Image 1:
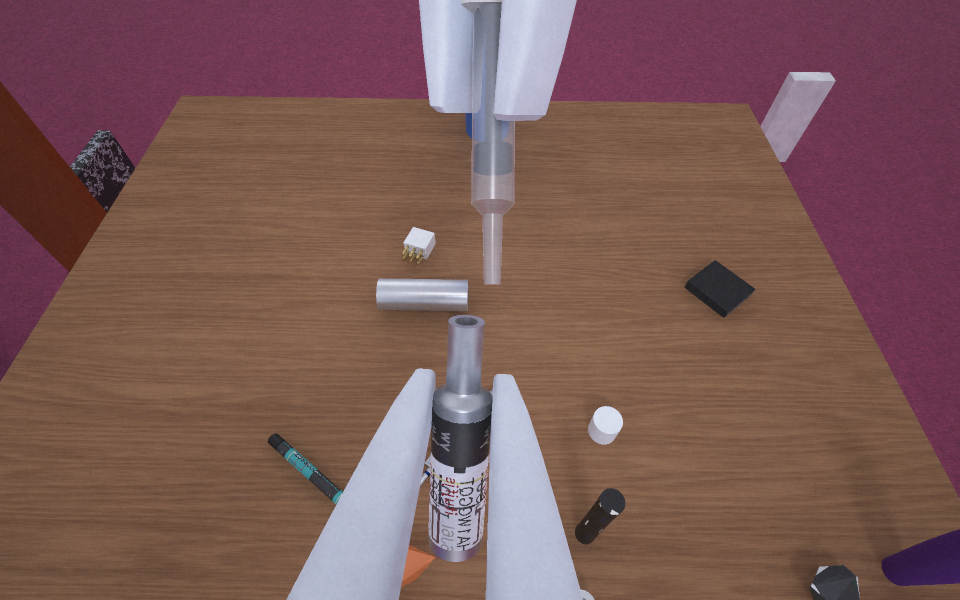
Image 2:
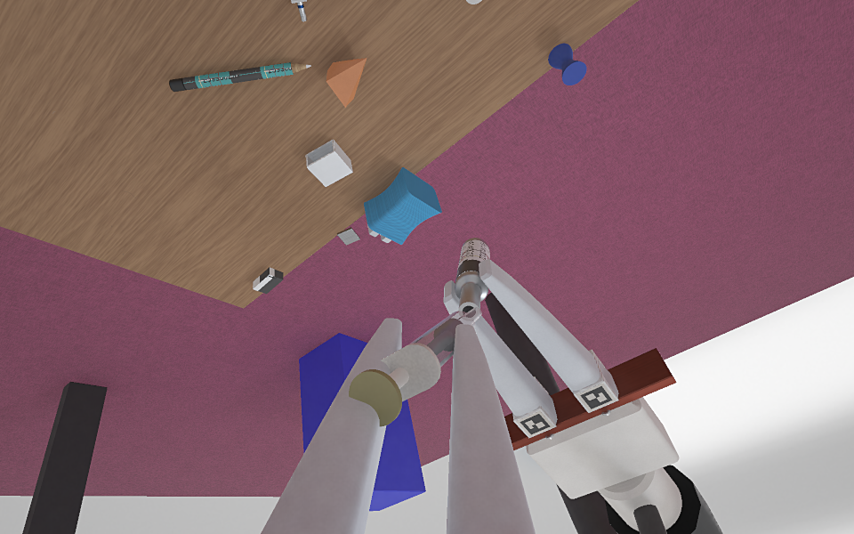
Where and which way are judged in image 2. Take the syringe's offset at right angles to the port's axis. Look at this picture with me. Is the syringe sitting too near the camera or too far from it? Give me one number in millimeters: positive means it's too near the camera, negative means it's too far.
+6 mm
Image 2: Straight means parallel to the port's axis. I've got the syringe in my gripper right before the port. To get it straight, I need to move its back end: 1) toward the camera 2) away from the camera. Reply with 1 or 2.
2
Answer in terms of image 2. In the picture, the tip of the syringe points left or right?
right
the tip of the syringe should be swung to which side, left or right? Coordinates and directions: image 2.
left
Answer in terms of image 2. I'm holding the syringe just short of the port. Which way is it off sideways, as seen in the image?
Right.
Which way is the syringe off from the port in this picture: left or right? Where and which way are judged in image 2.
right
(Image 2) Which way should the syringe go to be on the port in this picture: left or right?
left
